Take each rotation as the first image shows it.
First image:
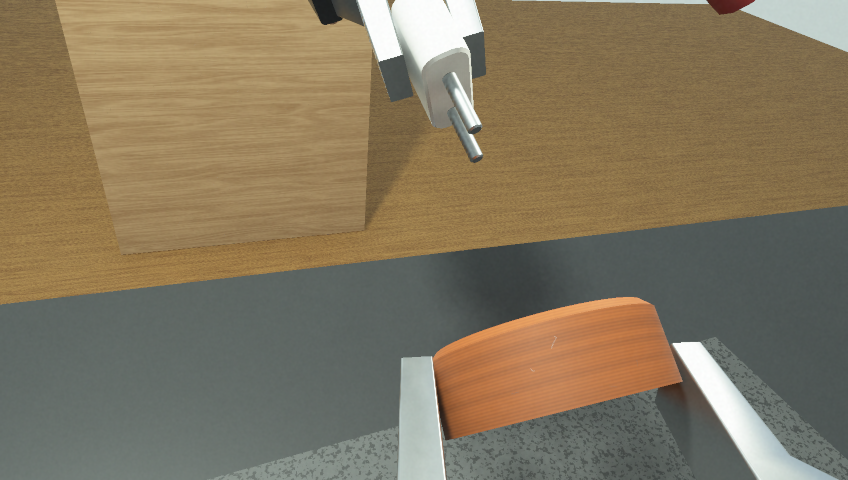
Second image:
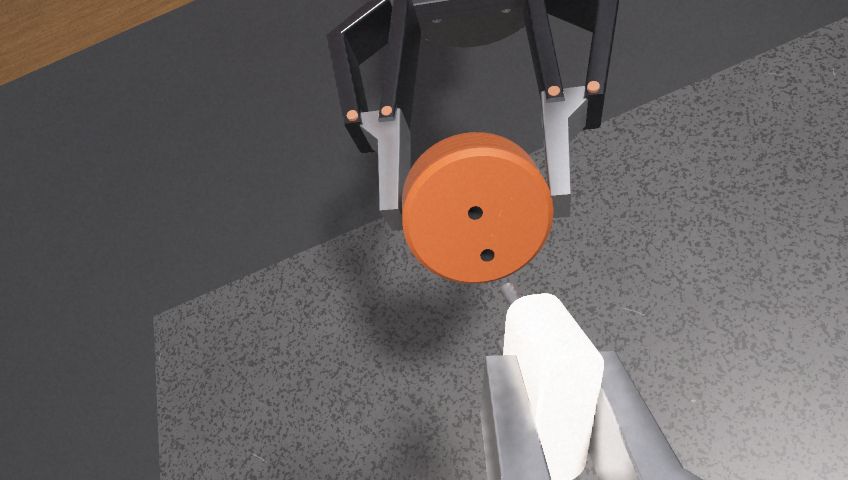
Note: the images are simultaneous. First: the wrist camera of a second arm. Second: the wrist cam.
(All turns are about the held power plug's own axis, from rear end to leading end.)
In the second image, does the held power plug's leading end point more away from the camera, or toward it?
Away
